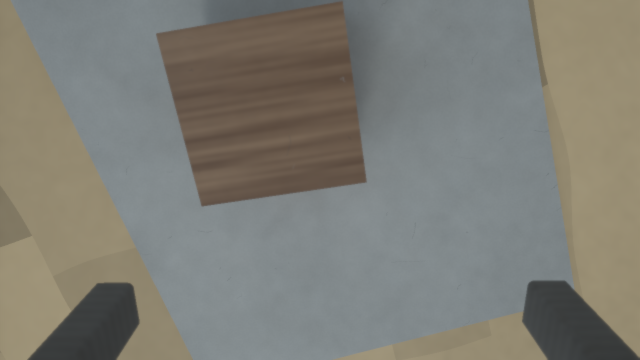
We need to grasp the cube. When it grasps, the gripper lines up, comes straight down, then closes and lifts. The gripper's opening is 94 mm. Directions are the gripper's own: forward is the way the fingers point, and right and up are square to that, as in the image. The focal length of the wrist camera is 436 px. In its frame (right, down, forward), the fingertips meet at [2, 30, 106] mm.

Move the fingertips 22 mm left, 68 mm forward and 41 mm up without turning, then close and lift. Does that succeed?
Yes
